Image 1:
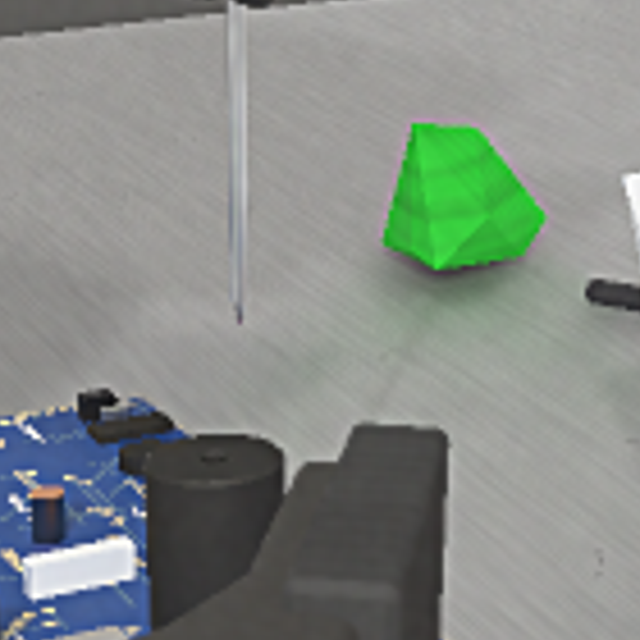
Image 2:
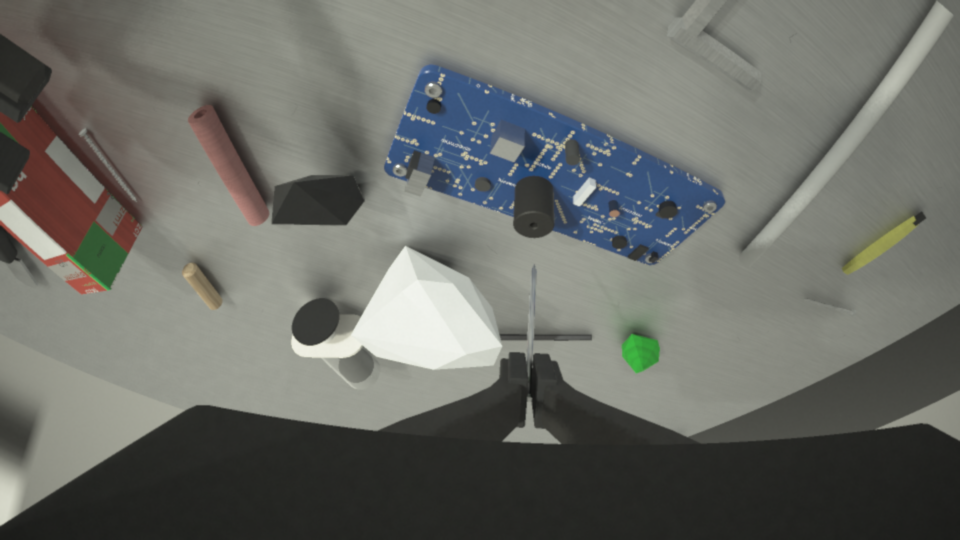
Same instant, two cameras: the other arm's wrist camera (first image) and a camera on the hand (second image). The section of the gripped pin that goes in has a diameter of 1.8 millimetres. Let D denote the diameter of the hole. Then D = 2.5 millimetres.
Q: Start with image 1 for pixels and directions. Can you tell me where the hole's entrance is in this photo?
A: (214, 456)

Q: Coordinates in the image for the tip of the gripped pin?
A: (240, 324)

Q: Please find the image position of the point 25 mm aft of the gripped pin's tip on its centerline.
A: (236, 65)

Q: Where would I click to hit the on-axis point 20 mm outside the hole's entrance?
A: (206, 250)

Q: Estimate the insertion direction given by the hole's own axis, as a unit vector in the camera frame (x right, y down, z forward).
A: [0.02, 0.98, 0.19]

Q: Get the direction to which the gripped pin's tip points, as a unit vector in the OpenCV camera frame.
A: [-0.01, 0.98, 0.20]

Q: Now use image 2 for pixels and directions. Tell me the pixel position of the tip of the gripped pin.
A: (534, 264)

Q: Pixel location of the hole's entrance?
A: (533, 226)

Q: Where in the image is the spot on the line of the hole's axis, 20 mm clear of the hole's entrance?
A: (532, 277)

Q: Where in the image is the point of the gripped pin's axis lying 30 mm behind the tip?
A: (529, 351)

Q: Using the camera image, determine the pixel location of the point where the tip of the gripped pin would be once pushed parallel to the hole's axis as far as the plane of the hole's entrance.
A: (534, 235)

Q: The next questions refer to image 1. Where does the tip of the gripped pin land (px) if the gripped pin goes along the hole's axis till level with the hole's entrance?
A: (244, 440)

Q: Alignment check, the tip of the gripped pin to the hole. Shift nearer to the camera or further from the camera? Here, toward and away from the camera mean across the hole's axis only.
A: nearer

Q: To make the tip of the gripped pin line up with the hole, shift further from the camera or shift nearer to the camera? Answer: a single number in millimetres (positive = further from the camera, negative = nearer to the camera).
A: -3.9

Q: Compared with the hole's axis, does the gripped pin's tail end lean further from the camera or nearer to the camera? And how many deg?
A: 0°

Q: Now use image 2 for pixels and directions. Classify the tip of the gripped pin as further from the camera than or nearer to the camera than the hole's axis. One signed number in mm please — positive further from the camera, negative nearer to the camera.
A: 4.8

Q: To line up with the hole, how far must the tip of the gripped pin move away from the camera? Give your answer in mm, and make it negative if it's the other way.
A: -4.8
